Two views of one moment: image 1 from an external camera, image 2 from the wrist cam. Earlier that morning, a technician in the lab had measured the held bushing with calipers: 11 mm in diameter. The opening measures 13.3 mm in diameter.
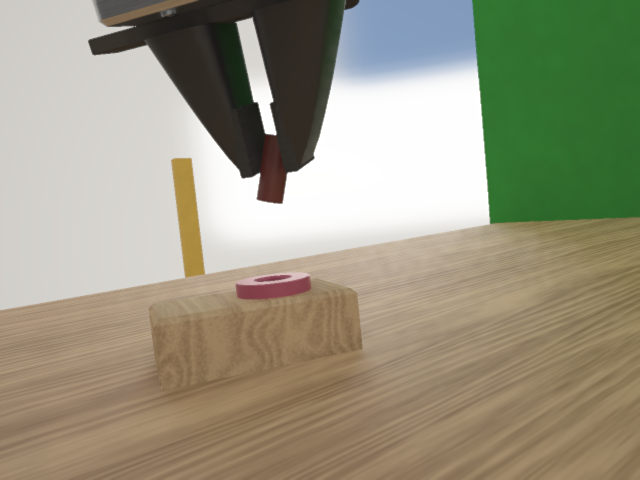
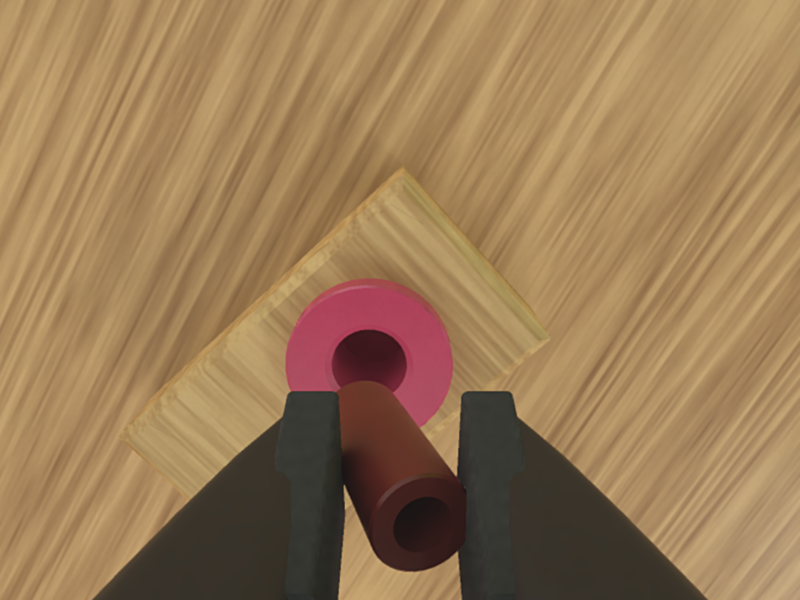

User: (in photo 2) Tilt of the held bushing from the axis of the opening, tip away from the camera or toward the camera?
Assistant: away
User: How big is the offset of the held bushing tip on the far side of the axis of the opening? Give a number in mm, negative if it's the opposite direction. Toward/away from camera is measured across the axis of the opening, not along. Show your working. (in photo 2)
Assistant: Photo 2: tip at (361, 419), opening at (369, 367)
Photo 1: tip at (269, 201), opening at (272, 278)
Let g be the gap along the axis, d the offset away from photo 2's camera, and s the offset to the right in photo 2
s ≈ -0.2 mm
In photo 2 it looks 7.0 mm out along the axis: 0.35 g + 0.94 d = 7.0
In photo 1 it looks 30.3 mm out along the axis: 0.99 g - 0.11 d - 0.07 s = 30.3
Solving: g = 30.2 mm, d = -3.8 mm
So: -3.8
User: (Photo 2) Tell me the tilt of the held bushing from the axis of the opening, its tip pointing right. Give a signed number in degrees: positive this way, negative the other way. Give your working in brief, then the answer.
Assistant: Tip at (361, 419)
20 mm back along its center line: (405, 494)
If it were straight, that would be at (351, 498)
The difference has a component of 52.8 px right
At about 9.42 px/mm, that's 52.8 / 9.42 = 5.6 mm
Its back end leans asin(5.6 / 20) = 16° that way, so its tip points left
So: -16
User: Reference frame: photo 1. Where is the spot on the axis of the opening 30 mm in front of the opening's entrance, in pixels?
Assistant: (264, 202)
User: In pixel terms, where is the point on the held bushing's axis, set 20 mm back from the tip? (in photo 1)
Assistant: (277, 151)
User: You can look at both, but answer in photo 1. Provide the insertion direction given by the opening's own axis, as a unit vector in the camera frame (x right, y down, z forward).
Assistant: [0.10, 0.99, 0.07]
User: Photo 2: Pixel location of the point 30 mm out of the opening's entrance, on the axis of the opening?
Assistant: (359, 444)
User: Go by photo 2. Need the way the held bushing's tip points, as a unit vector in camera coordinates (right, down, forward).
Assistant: [-0.28, -0.24, 0.93]
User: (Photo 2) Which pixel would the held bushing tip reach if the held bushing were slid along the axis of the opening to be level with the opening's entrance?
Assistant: (370, 347)
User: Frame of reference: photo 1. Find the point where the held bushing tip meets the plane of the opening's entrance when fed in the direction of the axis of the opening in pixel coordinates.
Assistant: (277, 276)
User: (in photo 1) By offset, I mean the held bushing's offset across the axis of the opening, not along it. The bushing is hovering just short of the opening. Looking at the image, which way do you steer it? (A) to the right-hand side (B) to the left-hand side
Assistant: B
